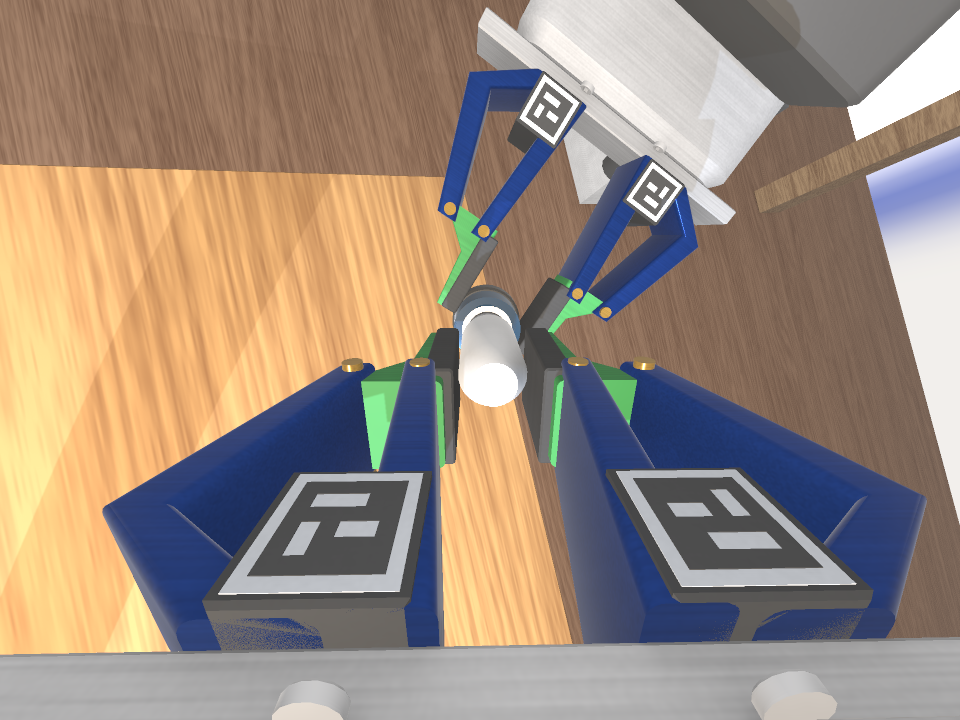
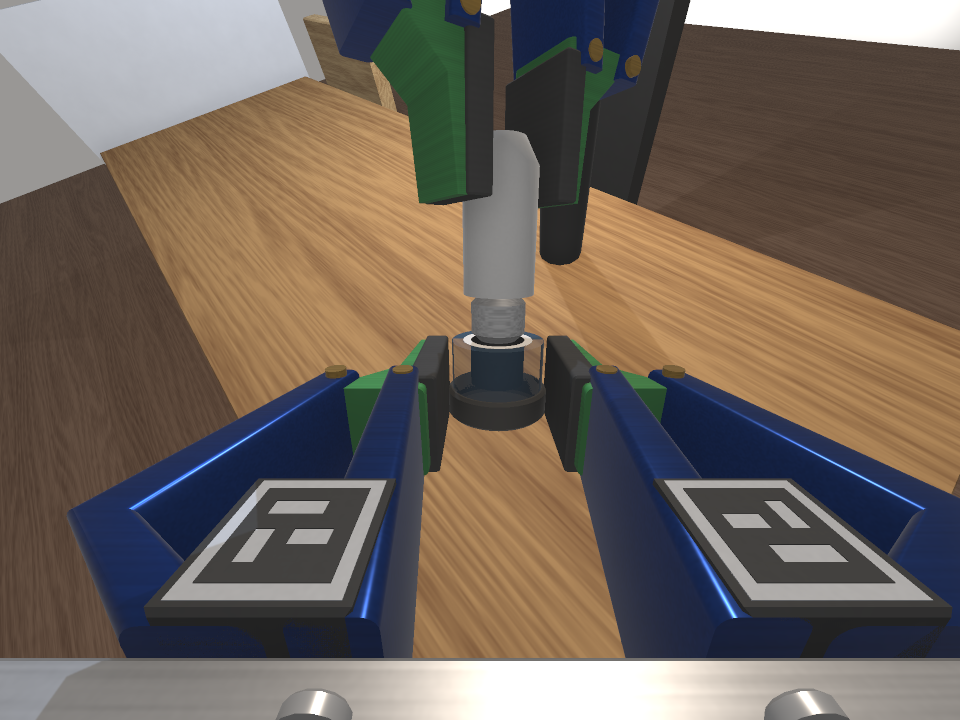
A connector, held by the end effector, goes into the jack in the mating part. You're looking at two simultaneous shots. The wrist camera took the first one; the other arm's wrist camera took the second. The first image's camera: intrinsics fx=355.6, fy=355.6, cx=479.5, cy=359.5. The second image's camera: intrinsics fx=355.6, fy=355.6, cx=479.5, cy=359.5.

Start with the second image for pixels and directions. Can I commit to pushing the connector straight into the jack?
Yes. It's lined up and straight, so guide it straight in.
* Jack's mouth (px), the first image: (487, 330)
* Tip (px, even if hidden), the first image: (487, 330)
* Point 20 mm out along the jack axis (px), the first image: (489, 345)
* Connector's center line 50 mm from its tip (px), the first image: (493, 378)
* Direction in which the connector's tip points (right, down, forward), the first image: [-0.02, -0.36, 0.93]
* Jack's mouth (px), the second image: (497, 339)
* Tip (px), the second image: (497, 338)
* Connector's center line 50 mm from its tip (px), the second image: (500, 159)
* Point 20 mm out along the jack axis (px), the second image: (498, 274)
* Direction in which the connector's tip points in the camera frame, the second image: [0.00, 0.95, 0.31]
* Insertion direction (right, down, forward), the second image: [0.00, 0.95, 0.31]
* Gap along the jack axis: 0.2 mm
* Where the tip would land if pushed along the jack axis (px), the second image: (497, 339)
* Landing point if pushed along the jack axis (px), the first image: (487, 330)
